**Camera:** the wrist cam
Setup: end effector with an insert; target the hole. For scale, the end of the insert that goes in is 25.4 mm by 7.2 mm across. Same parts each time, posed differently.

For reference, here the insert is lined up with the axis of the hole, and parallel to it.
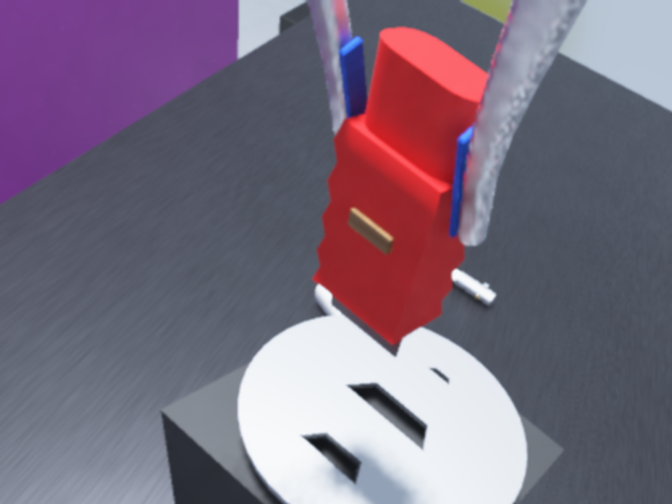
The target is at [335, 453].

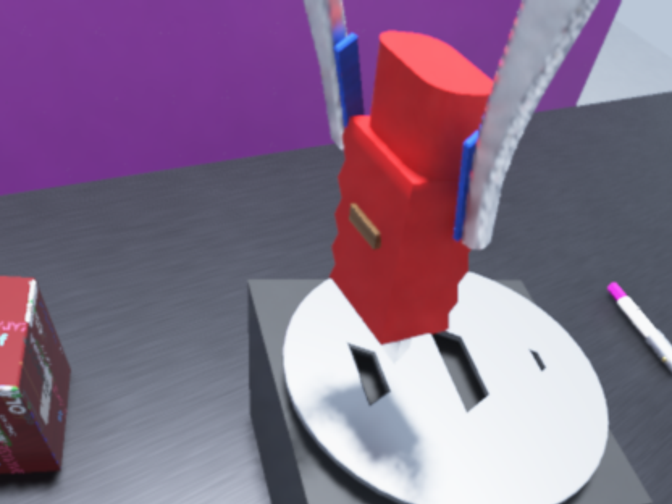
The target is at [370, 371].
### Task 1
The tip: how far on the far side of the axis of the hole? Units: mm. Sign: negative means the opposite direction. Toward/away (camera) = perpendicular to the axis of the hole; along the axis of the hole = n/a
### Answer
-11
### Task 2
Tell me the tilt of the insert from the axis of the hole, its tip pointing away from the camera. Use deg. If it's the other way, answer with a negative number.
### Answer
-2
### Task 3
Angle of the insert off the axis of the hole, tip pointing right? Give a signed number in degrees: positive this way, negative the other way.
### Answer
+2
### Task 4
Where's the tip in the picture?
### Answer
[383, 333]

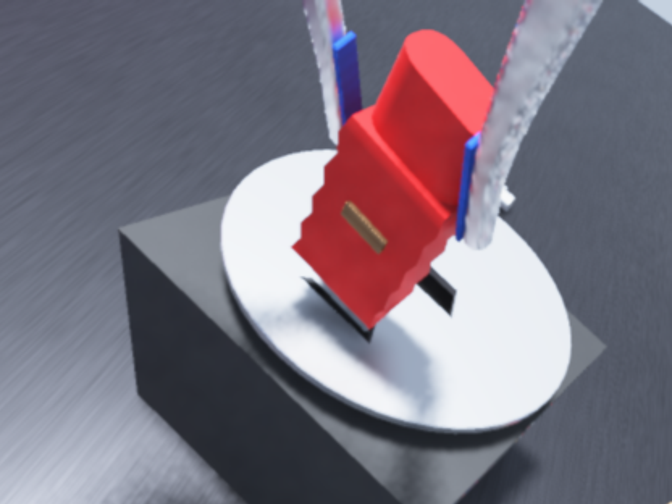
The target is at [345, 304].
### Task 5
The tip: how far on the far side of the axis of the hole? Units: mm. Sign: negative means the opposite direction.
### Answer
-1
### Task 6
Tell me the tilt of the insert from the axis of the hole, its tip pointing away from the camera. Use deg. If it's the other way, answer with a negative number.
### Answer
+7
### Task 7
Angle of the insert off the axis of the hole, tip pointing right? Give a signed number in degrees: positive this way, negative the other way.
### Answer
-9
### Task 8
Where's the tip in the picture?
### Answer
[341, 293]

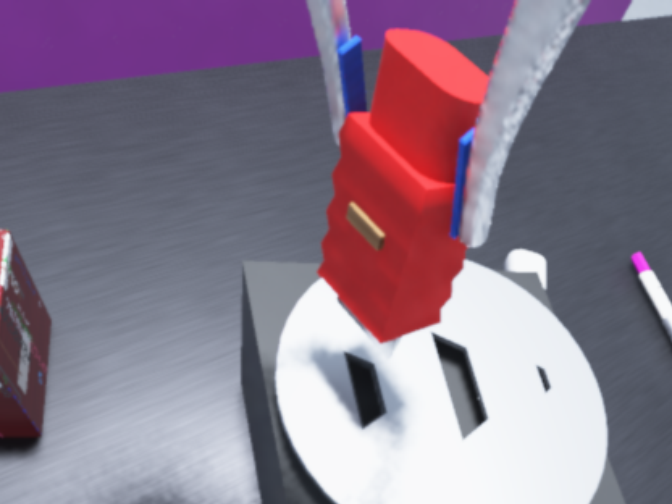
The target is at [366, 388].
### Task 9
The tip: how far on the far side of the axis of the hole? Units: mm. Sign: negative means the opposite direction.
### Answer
+4
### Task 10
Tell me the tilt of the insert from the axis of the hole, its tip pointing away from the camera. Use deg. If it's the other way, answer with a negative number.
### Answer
-10
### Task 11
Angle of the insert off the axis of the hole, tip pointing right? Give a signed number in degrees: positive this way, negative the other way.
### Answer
+3
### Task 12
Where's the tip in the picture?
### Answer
[371, 327]

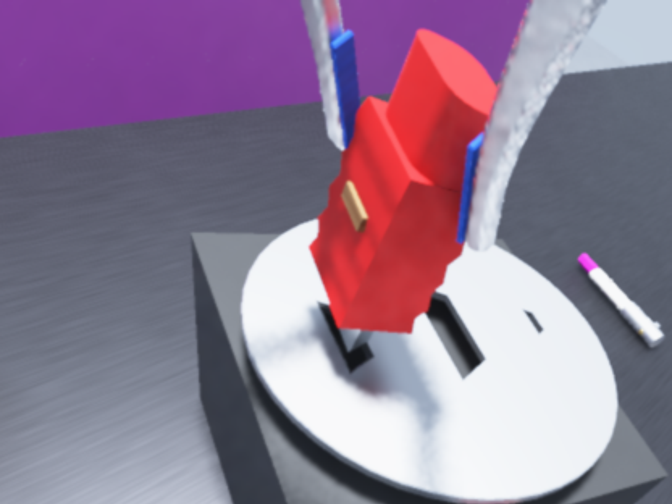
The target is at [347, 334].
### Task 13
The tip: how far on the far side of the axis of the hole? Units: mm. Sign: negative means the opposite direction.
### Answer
+2
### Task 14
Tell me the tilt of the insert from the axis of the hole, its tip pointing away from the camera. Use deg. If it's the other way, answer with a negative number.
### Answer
-1
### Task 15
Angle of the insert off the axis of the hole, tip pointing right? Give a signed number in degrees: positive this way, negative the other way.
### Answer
-10
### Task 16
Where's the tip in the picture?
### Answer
[346, 319]

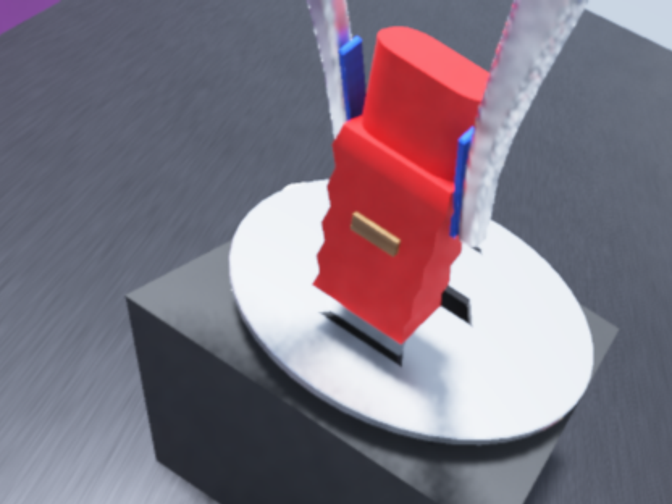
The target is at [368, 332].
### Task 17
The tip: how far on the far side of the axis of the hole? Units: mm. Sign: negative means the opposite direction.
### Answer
0
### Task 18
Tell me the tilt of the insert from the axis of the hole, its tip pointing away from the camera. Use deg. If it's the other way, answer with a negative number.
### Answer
0
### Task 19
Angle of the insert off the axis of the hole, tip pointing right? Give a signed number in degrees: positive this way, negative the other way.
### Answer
0
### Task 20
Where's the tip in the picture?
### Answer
[370, 326]

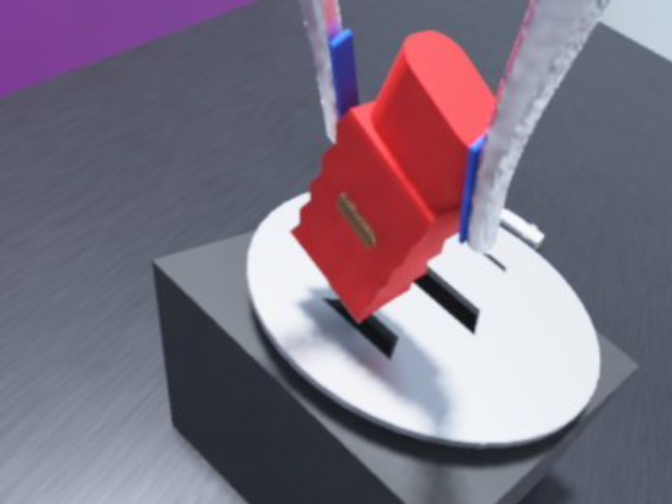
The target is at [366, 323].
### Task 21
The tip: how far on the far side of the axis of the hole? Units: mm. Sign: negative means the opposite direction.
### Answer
+5
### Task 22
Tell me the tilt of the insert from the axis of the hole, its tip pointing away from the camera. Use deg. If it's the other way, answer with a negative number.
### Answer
+15
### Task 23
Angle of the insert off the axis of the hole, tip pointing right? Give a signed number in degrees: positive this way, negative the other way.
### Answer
-14
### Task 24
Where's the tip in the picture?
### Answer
[339, 283]

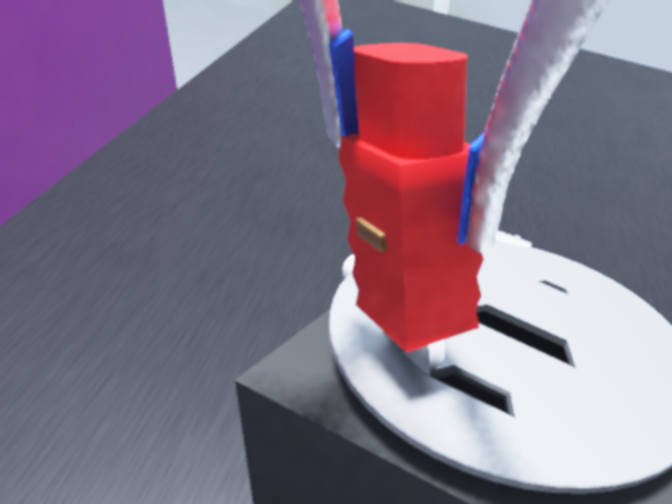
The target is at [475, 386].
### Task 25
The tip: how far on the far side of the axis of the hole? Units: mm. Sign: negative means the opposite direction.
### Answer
+5
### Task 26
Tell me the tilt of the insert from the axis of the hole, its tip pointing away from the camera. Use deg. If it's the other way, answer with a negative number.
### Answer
-4
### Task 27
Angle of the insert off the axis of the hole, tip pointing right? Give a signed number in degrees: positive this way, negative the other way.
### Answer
+11
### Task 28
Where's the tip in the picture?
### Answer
[416, 351]
